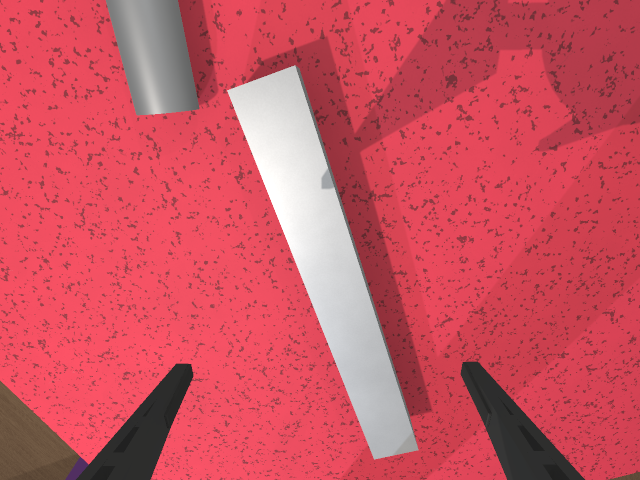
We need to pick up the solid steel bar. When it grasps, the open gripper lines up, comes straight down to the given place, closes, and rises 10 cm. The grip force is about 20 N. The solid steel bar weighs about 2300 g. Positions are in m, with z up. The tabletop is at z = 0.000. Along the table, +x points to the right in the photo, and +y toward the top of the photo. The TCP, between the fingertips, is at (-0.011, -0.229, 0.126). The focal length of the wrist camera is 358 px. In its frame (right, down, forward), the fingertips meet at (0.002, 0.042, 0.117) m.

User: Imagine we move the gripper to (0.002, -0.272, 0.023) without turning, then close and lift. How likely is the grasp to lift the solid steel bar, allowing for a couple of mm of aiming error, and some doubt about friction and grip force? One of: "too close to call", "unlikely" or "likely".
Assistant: too close to call
